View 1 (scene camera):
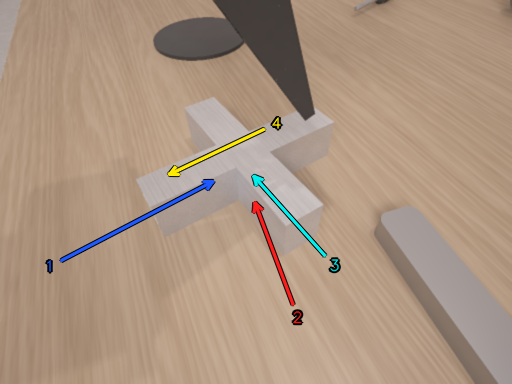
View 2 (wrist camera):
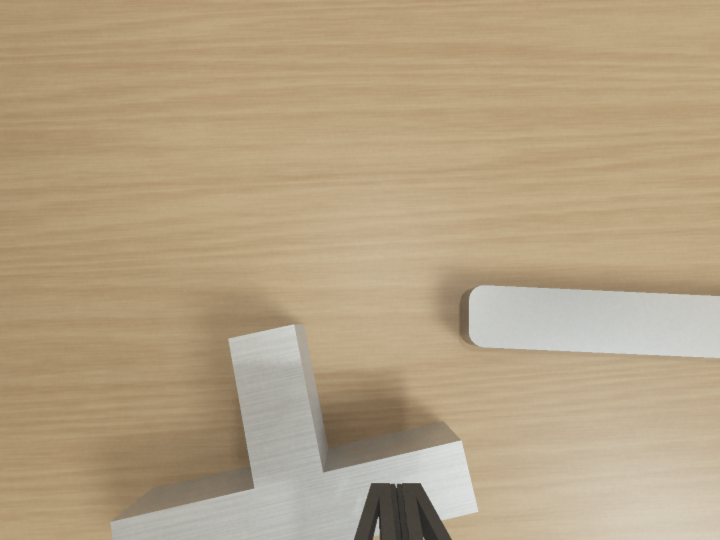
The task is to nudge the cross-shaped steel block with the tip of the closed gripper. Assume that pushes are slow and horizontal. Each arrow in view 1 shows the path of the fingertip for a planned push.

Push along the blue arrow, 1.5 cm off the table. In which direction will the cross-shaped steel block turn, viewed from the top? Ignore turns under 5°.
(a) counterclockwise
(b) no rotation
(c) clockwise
b
